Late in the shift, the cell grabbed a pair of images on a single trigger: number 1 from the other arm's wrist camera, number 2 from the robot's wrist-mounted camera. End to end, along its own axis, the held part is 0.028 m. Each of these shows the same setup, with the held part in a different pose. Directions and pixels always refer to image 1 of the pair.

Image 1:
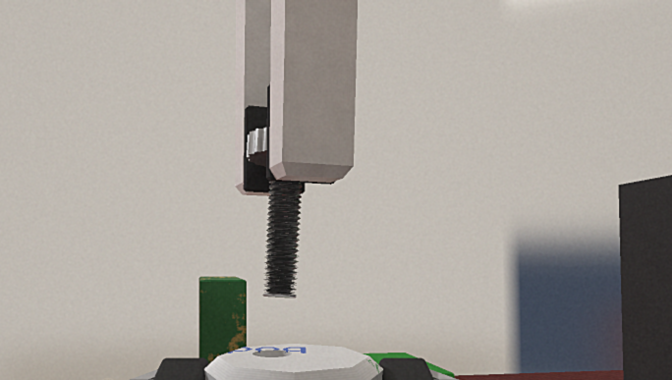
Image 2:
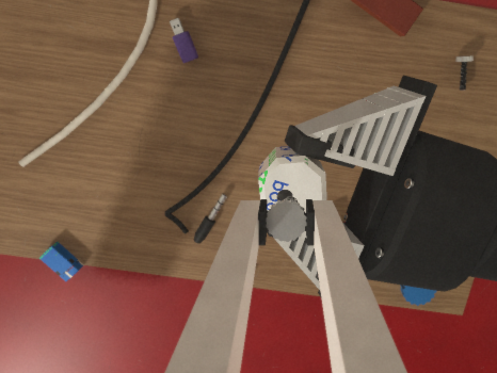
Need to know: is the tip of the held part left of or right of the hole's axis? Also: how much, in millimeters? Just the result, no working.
right, 1.3 mm
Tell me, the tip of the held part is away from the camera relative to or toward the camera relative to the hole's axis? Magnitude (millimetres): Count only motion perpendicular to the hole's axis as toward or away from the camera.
toward, 1.5 mm
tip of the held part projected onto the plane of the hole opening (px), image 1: [279, 355]

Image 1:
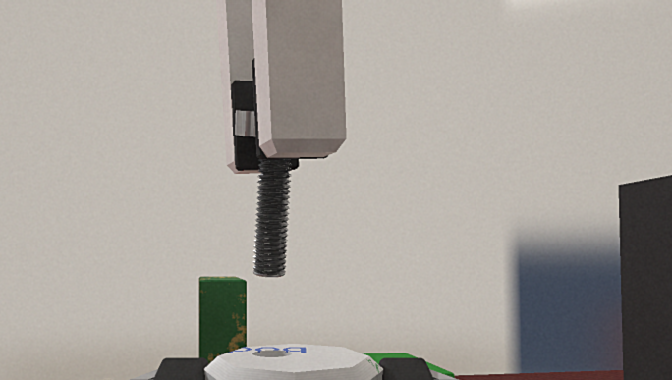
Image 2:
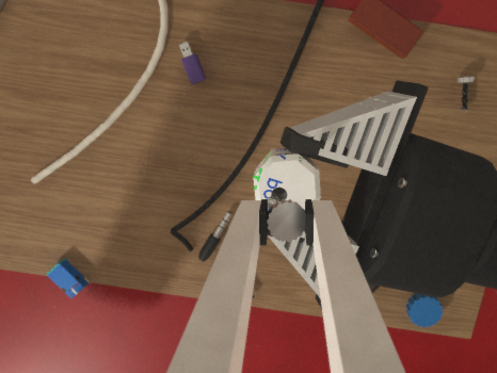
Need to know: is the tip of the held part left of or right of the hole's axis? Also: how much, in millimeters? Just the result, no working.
left, 0.6 mm
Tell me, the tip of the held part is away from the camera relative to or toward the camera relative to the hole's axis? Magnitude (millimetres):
away, 2.4 mm
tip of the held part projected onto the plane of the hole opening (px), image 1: [269, 351]

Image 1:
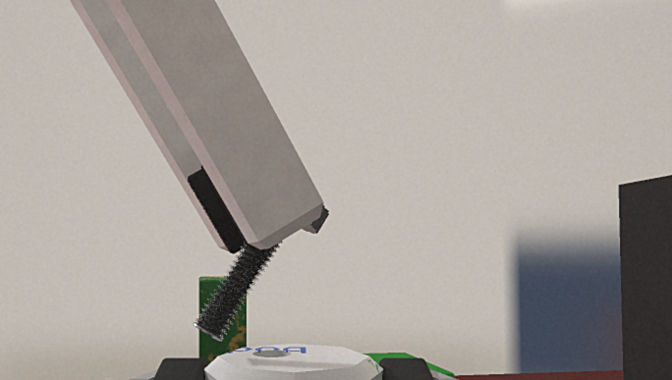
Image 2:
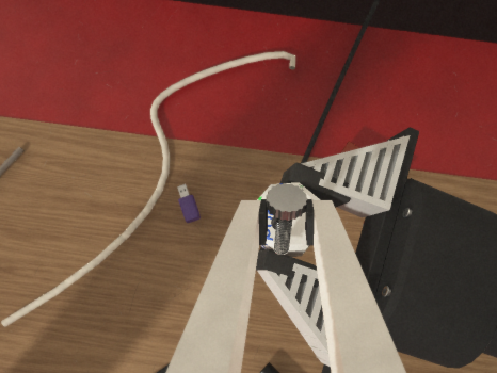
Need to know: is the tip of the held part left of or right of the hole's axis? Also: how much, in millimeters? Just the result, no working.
left, 11.2 mm
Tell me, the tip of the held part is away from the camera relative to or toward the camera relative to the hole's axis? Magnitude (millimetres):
toward, 3.1 mm
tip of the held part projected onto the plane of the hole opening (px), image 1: [207, 357]

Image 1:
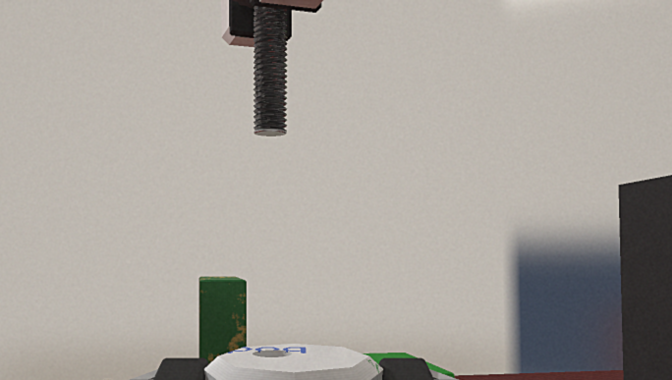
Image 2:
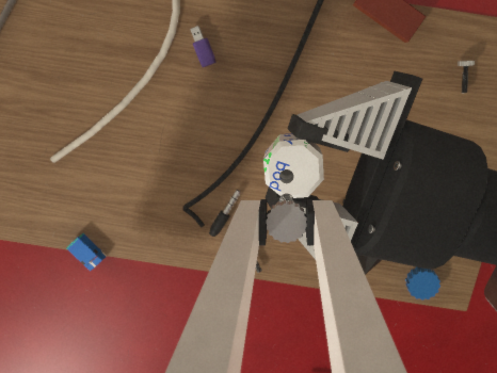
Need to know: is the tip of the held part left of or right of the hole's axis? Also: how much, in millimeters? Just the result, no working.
left, 0.4 mm
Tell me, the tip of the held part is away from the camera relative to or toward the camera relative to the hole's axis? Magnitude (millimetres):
toward, 0.1 mm
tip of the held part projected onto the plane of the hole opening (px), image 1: [270, 353]
